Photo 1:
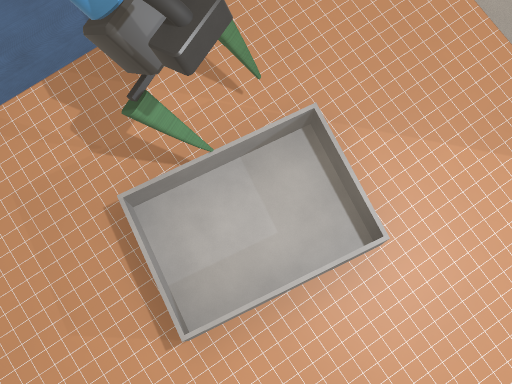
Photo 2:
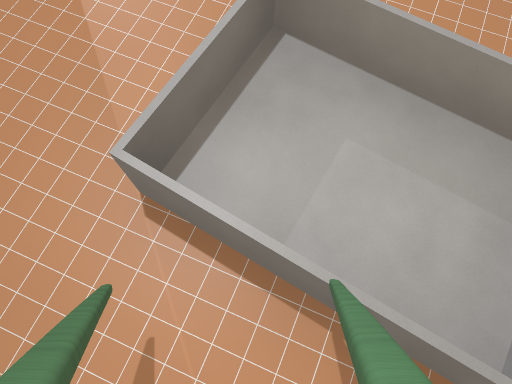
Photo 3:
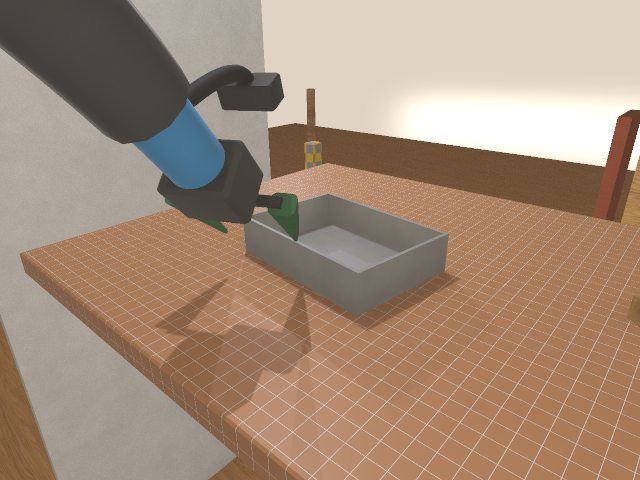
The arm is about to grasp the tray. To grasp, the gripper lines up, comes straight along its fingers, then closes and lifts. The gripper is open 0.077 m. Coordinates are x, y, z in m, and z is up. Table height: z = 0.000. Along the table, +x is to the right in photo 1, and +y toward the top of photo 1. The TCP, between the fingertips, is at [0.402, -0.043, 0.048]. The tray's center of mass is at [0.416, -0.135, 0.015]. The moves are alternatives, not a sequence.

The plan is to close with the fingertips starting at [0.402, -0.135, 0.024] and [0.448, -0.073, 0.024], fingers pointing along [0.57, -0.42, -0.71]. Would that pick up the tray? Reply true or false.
false

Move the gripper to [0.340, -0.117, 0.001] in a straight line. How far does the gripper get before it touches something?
About 0.004 m

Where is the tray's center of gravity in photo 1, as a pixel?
[252, 223]

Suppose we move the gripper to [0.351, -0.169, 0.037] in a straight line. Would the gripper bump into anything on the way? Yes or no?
Yes
